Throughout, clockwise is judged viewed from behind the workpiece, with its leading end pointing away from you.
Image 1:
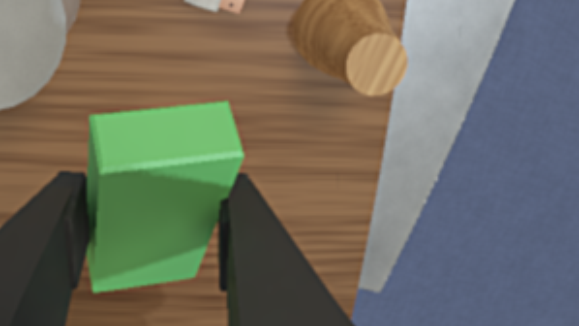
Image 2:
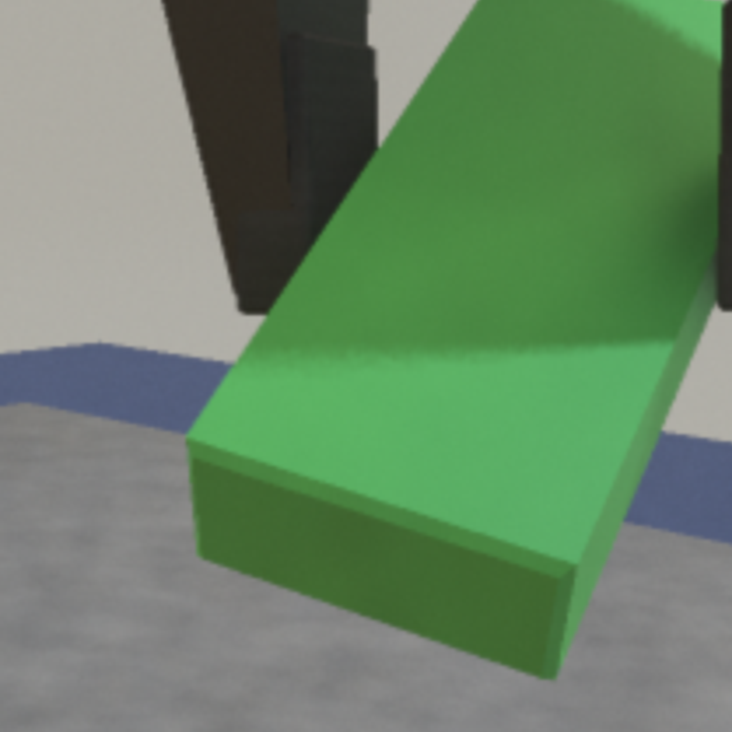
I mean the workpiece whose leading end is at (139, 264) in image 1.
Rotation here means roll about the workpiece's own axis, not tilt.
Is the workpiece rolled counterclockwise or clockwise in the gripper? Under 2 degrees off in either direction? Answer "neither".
Counterclockwise
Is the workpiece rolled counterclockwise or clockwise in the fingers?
Counterclockwise
